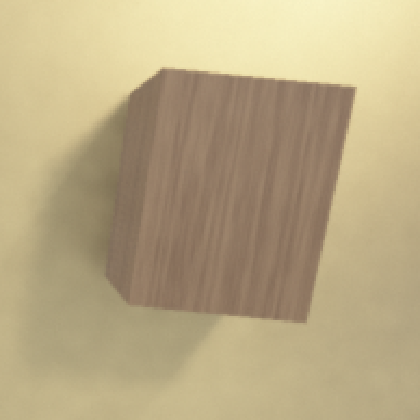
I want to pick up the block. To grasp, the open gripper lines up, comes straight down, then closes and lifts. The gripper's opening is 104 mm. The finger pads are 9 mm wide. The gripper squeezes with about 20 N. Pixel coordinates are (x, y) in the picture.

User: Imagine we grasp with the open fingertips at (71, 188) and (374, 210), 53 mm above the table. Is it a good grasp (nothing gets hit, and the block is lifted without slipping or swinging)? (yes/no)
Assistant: yes
